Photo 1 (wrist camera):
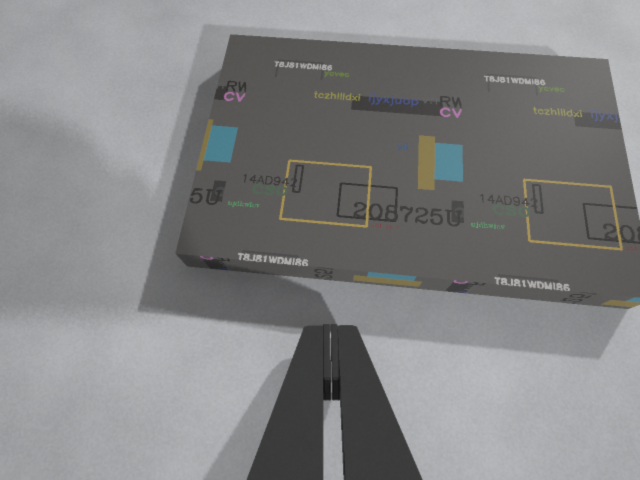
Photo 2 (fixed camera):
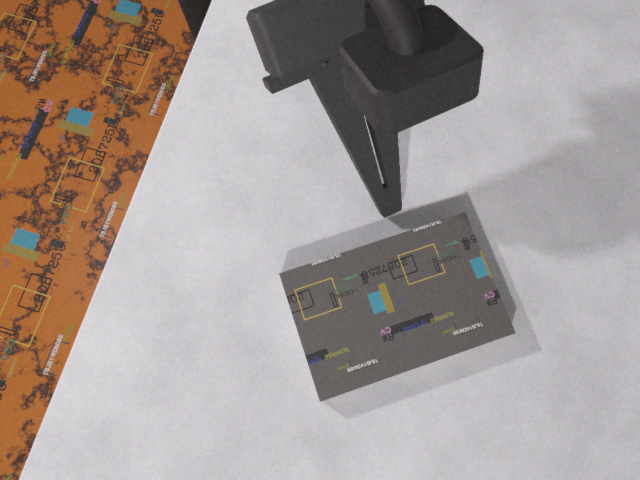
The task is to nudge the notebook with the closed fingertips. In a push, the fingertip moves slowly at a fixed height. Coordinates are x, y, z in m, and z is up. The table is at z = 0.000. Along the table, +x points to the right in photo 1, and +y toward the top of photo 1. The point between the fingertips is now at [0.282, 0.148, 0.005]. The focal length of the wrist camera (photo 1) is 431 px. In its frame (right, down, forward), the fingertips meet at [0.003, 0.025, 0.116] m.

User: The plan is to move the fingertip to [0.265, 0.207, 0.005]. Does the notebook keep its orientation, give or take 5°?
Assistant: No
